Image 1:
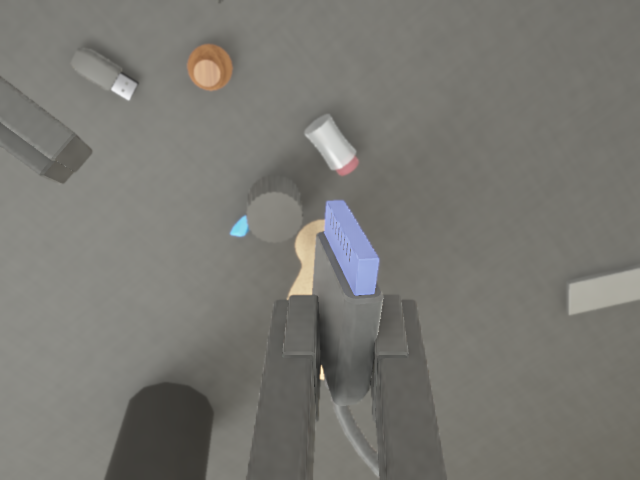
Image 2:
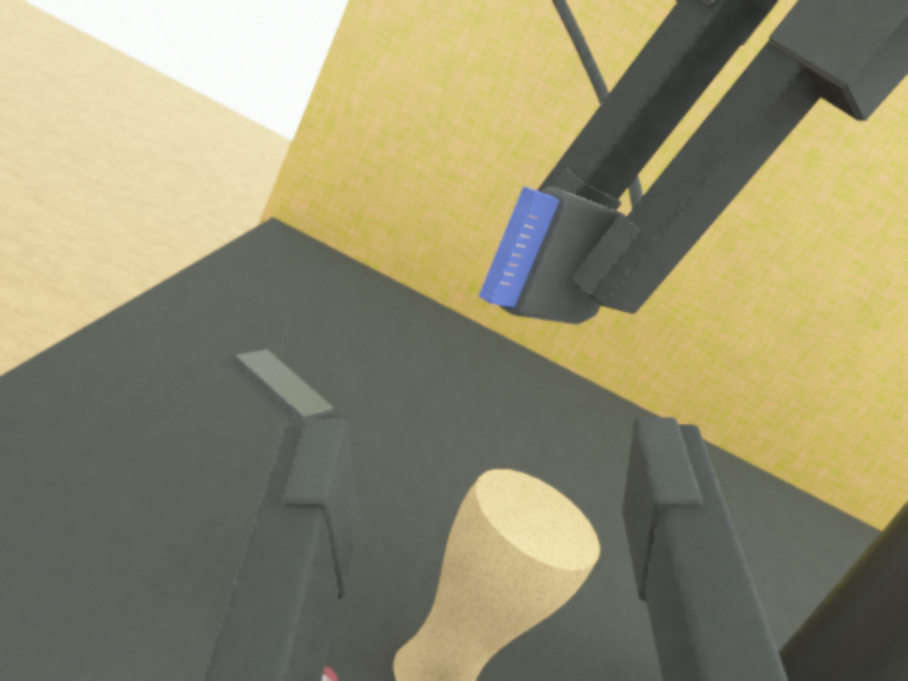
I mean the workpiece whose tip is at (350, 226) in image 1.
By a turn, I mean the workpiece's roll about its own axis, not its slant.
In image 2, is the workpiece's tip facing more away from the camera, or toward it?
Toward
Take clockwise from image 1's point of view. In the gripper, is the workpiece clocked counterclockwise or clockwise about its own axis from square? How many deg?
Counterclockwise, 15°
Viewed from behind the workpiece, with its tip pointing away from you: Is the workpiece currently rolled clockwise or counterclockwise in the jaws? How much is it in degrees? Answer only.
Clockwise, 15°
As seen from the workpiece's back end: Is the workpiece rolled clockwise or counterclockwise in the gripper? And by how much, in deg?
Clockwise, 15°
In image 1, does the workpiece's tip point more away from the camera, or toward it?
Toward
